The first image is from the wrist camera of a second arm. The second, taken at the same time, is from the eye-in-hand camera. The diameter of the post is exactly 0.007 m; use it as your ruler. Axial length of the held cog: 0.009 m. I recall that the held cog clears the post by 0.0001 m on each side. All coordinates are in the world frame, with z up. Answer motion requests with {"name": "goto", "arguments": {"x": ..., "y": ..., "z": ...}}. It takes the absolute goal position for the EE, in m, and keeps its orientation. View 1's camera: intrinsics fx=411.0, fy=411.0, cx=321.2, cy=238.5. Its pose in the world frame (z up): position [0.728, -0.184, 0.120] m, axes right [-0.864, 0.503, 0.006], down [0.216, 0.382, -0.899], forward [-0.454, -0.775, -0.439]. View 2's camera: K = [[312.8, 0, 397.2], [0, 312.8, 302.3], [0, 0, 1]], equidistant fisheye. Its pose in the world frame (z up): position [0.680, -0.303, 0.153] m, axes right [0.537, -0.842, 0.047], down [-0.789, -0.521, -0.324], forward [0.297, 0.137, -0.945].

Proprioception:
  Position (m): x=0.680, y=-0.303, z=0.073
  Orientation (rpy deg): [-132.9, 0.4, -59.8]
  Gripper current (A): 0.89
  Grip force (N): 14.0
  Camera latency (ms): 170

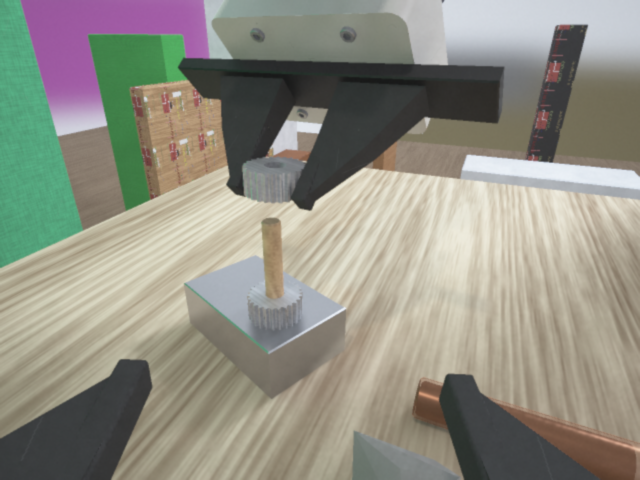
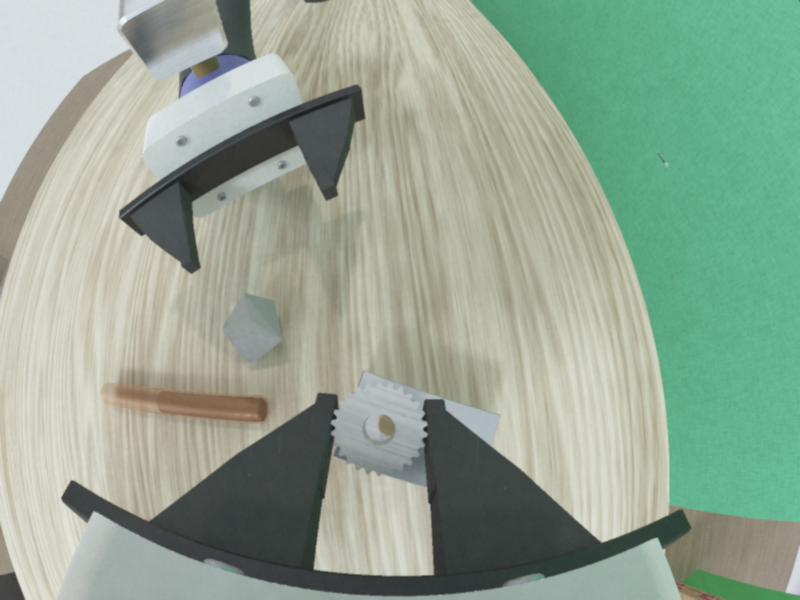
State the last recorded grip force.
14.0 N
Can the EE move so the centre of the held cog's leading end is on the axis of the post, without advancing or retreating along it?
{"name": "goto", "arguments": {"x": 0.681, "y": -0.305, "z": 0.073}}
